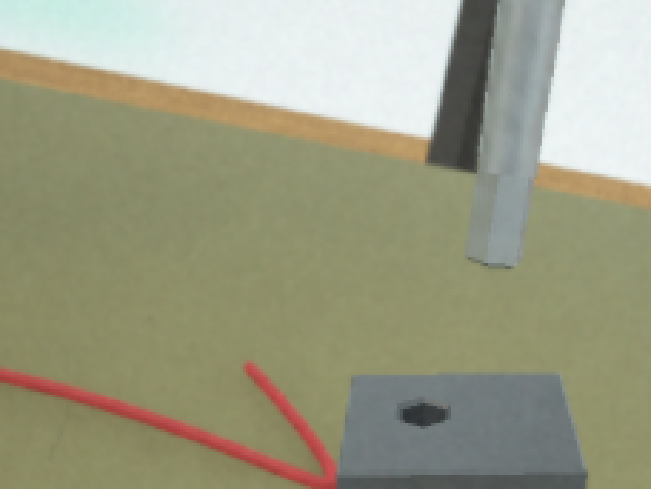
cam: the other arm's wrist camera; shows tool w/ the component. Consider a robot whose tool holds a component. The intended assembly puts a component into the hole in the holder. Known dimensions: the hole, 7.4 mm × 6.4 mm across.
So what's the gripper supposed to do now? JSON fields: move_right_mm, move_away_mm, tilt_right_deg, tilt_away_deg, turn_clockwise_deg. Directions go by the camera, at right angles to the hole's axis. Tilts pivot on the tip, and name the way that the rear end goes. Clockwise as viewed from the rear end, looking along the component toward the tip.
{"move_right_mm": -8.9, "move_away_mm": 3.7, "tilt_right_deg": -8, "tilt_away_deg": -7, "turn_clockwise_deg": -19}
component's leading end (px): (493, 262)
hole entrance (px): (423, 411)
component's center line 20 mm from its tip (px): (521, 72)
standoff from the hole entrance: 22.1 mm
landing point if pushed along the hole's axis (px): (488, 424)
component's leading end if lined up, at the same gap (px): (419, 251)
